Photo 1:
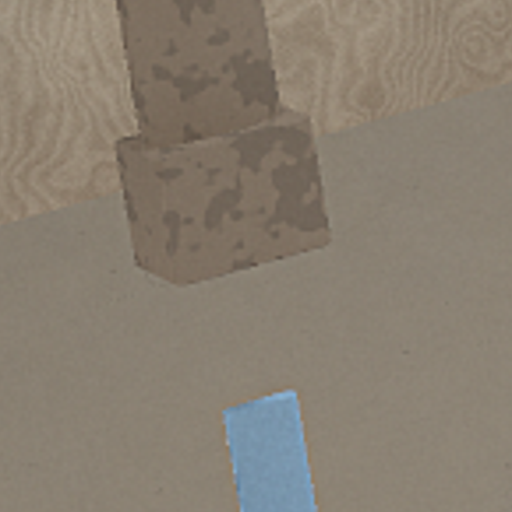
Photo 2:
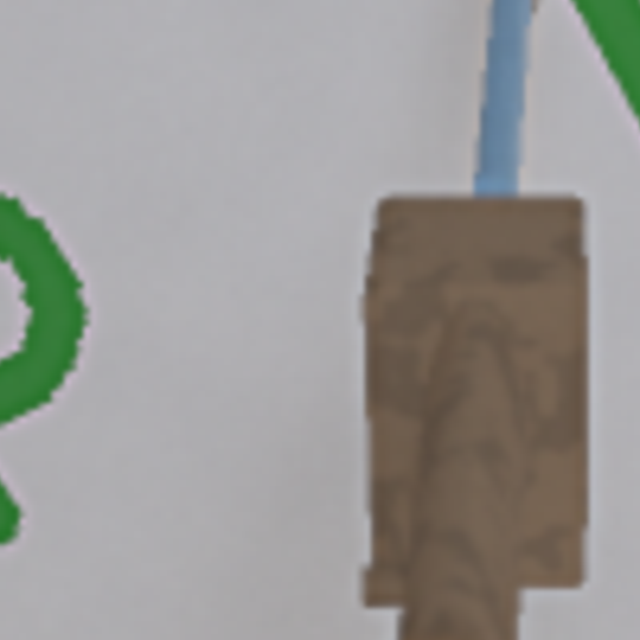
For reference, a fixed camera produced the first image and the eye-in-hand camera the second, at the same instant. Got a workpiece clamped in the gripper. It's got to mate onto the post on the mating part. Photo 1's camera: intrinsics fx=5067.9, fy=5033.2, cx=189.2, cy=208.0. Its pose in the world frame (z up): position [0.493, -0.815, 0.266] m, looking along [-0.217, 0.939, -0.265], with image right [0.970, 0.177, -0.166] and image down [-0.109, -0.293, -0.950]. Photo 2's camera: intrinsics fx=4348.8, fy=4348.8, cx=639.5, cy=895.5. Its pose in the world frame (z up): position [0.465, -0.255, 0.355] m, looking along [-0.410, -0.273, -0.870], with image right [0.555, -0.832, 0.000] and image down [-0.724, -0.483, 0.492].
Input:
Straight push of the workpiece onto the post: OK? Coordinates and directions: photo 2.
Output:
Yes. It's lined up and straight, so push it straight on.
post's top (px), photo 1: (259, 402)
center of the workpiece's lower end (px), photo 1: (233, 255)
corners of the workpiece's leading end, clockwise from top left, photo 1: (133, 266), (288, 223), (334, 244), (178, 288)
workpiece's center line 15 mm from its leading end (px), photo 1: (211, 123)
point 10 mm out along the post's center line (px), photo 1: (244, 316)
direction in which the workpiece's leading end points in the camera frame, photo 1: [0.17, 0.95, 0.27]
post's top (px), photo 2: (492, 239)
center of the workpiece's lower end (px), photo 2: (484, 343)
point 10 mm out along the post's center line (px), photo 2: (487, 299)
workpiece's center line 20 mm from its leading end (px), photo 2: (472, 481)
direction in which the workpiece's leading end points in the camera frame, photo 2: [0.00, -0.49, 0.87]
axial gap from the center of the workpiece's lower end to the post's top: 17 mm
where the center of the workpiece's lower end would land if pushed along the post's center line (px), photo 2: (492, 239)
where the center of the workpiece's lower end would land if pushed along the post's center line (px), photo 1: (259, 402)
